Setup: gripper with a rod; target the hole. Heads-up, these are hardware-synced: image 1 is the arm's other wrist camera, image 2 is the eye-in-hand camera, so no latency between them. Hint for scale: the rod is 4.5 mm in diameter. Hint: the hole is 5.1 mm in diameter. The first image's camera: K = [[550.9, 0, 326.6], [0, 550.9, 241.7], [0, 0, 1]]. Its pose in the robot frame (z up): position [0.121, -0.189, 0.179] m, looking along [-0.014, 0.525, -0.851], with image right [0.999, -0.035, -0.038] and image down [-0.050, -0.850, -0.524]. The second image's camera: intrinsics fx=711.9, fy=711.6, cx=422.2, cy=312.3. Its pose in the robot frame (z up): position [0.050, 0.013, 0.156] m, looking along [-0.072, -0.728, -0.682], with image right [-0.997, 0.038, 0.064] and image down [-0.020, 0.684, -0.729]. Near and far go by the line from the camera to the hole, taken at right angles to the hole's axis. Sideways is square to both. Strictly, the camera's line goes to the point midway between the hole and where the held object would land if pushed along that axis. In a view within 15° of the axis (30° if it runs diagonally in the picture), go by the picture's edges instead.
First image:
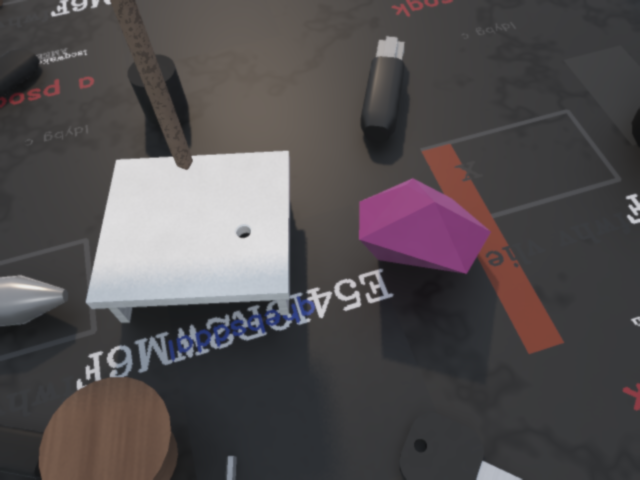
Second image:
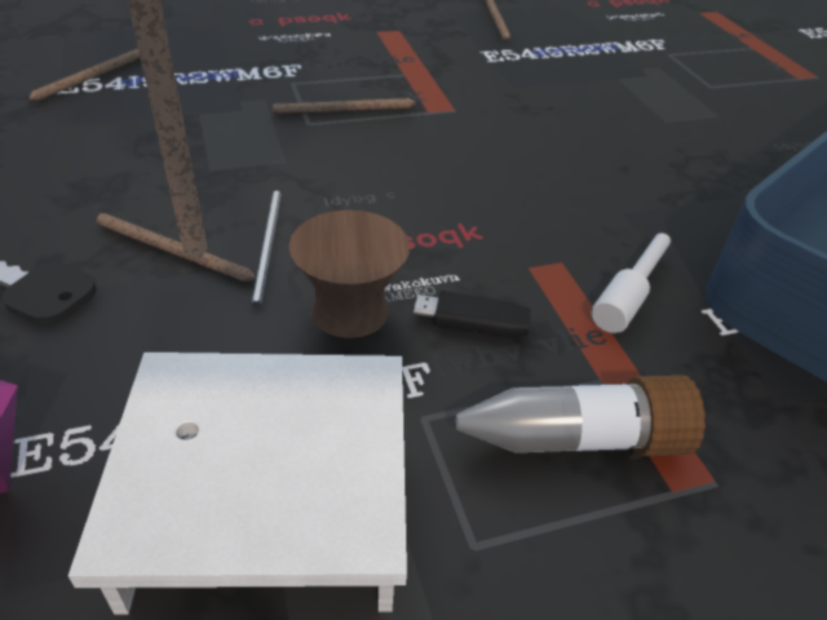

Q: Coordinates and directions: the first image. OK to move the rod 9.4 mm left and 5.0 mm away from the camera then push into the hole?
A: Not yet. That move goes the wrong way. Swing the rod's back end 2.2° towards the camera, pivoting on its leading end. Move the rod 9.4 mm right and 5.0 mm away from the camera. Then slide it straight in.

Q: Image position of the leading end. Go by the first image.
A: [186, 168]

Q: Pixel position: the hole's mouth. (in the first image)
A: [243, 231]

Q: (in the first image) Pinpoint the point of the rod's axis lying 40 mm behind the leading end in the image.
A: [136, 36]

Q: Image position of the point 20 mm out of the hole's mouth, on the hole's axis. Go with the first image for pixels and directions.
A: [232, 196]

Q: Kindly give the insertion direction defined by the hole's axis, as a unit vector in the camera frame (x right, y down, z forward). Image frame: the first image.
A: [0.04, 0.52, 0.85]

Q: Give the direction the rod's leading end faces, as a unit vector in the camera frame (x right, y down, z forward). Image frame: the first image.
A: [0.04, 0.56, 0.83]

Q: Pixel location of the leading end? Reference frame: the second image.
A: [197, 259]

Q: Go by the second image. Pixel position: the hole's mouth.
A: [187, 429]

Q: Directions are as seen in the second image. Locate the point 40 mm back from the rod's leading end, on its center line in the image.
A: [156, 61]

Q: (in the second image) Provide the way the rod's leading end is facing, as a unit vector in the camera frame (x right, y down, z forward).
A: [-0.07, 0.70, 0.71]

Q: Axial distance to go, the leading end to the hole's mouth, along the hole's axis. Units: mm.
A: 43.2 mm

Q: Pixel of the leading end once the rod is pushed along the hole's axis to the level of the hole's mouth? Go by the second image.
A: [225, 403]

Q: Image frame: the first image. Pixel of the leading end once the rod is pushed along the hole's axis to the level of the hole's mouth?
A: [220, 252]
